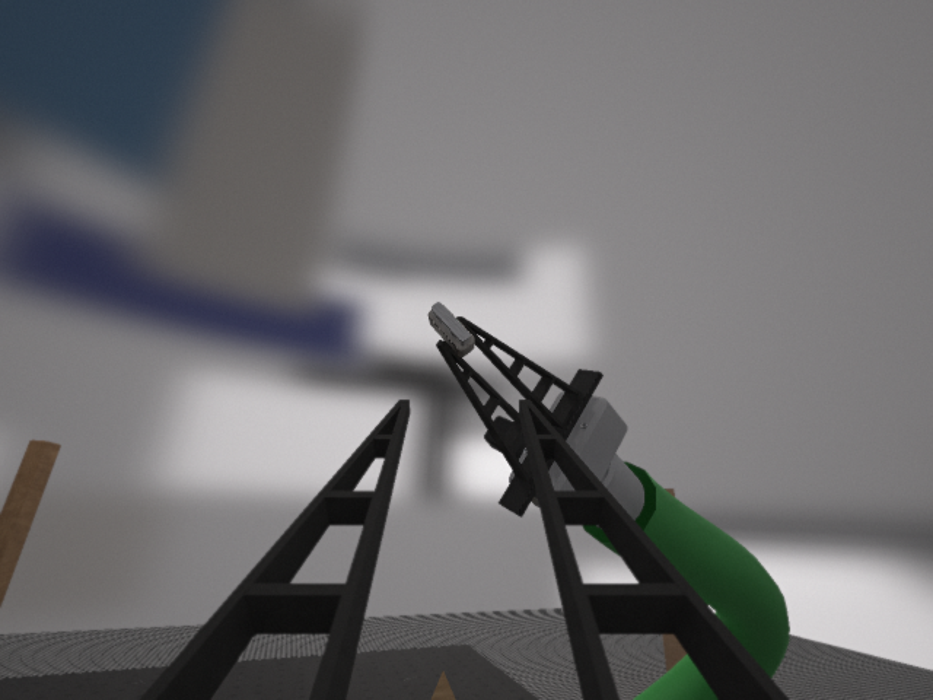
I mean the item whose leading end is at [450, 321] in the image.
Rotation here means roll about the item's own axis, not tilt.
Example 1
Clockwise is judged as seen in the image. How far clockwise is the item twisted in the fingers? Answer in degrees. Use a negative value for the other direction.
16
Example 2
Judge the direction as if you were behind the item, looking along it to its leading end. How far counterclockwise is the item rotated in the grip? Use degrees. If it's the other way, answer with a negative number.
16
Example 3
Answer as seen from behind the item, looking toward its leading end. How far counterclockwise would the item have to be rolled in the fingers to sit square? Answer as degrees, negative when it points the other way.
-16
